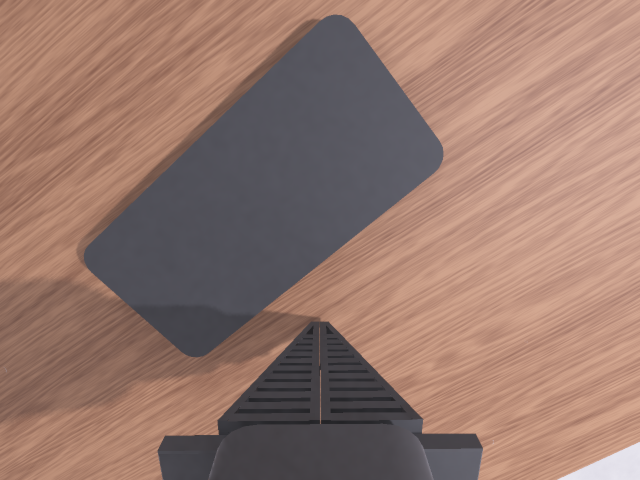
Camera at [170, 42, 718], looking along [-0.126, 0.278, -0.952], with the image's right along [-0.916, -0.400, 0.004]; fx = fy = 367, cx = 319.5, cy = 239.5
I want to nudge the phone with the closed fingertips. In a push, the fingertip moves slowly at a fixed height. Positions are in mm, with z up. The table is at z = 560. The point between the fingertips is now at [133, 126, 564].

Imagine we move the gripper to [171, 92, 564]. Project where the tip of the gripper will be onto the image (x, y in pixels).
[271, 232]

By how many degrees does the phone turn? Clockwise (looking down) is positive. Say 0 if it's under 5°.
0
